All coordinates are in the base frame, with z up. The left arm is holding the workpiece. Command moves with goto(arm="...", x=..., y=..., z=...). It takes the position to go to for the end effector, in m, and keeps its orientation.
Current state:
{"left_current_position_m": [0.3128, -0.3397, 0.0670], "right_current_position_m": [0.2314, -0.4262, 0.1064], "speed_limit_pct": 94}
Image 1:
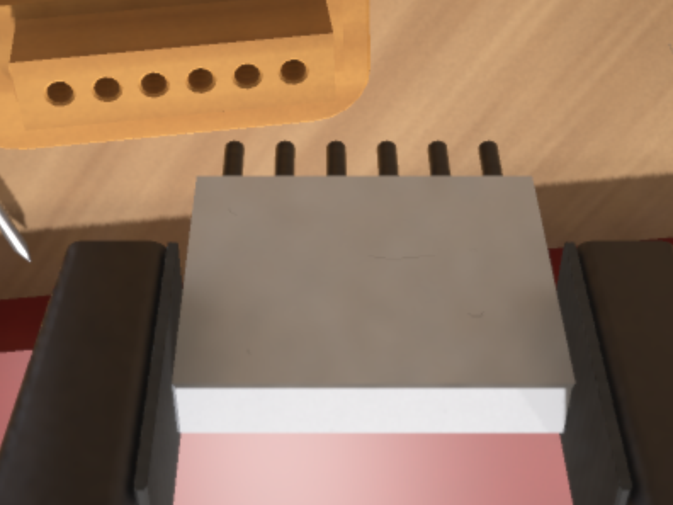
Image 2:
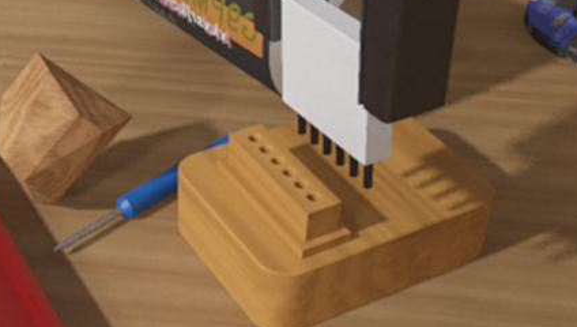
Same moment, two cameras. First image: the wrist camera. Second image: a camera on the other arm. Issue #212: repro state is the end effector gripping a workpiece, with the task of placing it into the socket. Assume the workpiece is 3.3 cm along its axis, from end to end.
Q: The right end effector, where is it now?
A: [0.2314, -0.4262, 0.1064]
